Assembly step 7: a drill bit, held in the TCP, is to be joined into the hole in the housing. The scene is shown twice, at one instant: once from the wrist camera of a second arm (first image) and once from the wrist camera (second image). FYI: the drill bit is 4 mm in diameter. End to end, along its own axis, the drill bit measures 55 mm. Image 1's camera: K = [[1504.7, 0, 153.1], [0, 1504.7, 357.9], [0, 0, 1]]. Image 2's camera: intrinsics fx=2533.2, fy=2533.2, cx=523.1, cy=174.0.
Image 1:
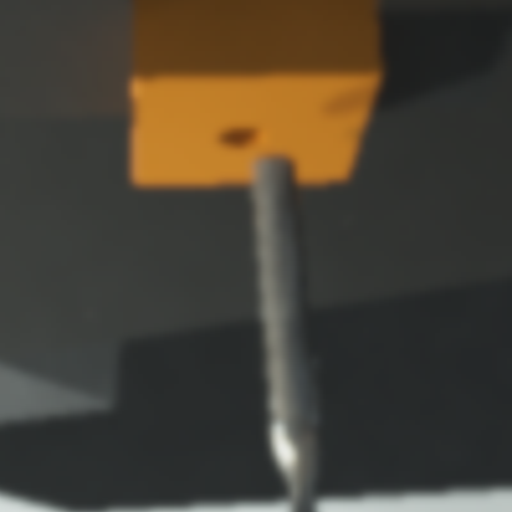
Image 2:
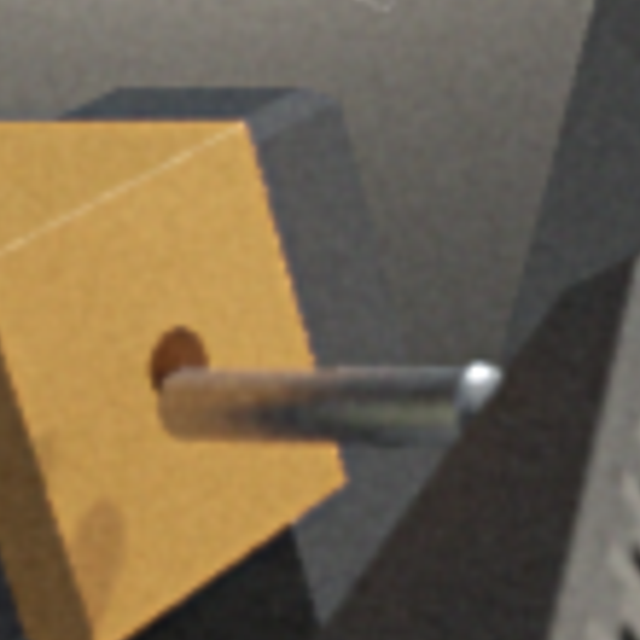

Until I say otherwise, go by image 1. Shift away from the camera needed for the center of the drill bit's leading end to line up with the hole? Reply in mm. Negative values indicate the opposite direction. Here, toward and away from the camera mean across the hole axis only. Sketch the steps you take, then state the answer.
Image 1: leading end at (273, 159), hole at (241, 137)
Image 2: leading end at (181, 406), hole at (179, 366)
Let g be the gap along the axis, d the offset away from image 1's camera, and s the offset to the right in image 1
s ≈ 2.8 mm
In image 1 it looks 2.1 mm out along the axis: 0.92 g + 0.4 d = 2.1
In image 2 it looks 2.2 mm across the axis (down is positive): -0.83 d + 0.56 s = 2.2
Solving: g = 2.6 mm, d = -0.8 mm
So: 0.8

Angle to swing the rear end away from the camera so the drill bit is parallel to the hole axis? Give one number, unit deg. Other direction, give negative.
-6
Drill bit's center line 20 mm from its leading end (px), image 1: (292, 373)
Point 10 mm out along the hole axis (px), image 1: (246, 238)
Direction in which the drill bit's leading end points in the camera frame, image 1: [-0.07, -0.98, 0.17]
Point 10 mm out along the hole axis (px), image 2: (302, 378)
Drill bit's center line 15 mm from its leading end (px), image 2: (359, 406)
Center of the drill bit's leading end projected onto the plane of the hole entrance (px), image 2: (149, 402)
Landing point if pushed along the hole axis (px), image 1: (272, 132)

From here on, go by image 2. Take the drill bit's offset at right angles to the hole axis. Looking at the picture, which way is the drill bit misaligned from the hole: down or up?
Down

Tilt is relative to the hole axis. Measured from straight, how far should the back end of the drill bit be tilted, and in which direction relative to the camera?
5°, away from the camera
